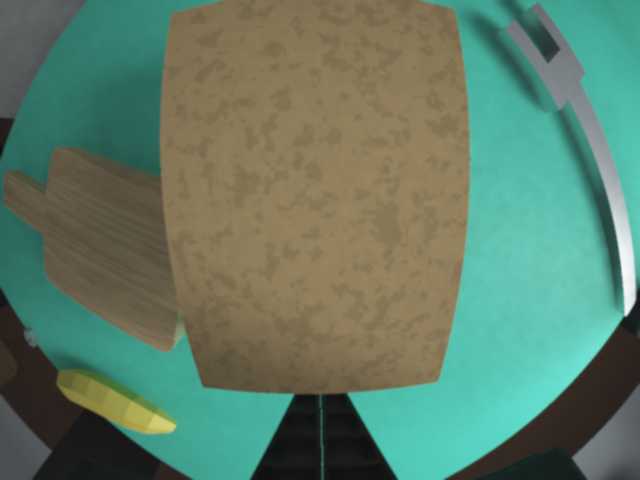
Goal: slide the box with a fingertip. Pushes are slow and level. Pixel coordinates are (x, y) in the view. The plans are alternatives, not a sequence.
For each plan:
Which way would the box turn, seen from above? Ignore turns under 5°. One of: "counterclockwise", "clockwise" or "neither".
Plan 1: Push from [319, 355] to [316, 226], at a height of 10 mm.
neither
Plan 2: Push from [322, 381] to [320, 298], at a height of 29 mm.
neither
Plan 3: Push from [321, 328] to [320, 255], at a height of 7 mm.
neither
